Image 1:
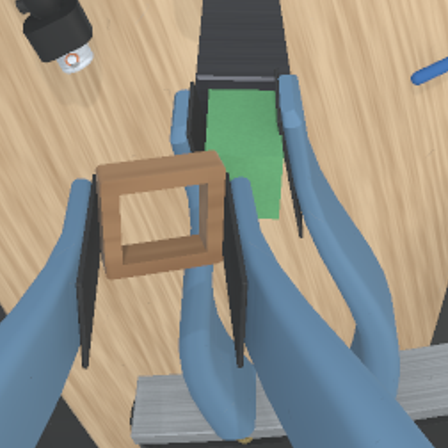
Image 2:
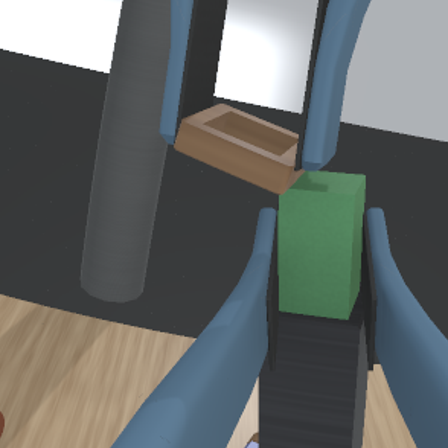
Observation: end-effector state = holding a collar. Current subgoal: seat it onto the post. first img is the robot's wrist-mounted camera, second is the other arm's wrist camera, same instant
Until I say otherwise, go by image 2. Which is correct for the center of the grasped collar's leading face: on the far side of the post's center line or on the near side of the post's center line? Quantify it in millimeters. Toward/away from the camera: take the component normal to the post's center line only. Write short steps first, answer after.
Image 2: leading end at (244, 159), post at (324, 181)
Image 1: leading end at (157, 207), post at (242, 188)
Let g be the gap along the axis, d the offset away from image 2's camera, and s the offset to the right in image 2
s ≈ -15.0 mm
In image 2 it looks 3.4 mm out along the axis: 0.96 g + 0.27 d + 0.02 s = 3.4
In image 1 it looks 3.2 mm out along the axis: 0.58 g - 0.8 d - 0.17 s = 3.2
Solving: g = 3.4 mm, d = 1.6 mm
So: 1.6 mm to the far side
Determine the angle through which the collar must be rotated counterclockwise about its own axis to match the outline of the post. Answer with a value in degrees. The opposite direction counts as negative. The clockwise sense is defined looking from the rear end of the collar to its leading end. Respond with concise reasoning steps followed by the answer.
Across its leading end, its midline runs from (194, 137) to (296, 181)
Matched to the post, that would run from (194, 137) to (296, 181)
So it's rolled about 0°
So: 0
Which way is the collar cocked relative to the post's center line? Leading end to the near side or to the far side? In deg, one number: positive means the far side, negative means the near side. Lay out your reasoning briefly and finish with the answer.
If it were straight, the collar would be seen about 76° from end-on
It's seen about 72° from end-on
Its rear end leans 76 - 72 = 4° to the near side, so its leading end points to the far side
So: 4
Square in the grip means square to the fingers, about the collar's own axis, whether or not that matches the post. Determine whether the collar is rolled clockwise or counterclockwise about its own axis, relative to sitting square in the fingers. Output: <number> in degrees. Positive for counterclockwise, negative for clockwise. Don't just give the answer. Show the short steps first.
Across its leading end, its midline runs from (194, 137) to (296, 181)
Square in the fingers, that would run from (194, 137) to (296, 181)
So it's rolled about 0°
So: 0
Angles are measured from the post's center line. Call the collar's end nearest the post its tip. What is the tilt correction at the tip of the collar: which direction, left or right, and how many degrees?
Right, 17°
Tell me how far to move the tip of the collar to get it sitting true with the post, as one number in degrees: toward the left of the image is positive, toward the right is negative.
-17°
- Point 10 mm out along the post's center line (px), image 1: (243, 222)
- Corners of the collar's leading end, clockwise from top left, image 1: (94, 164), (217, 148), (214, 244), (101, 261)
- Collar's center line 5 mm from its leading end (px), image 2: (252, 135)
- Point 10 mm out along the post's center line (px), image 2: (326, 128)
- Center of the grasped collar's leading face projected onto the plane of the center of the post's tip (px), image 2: (244, 176)
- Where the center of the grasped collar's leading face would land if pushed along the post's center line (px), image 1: (159, 196)
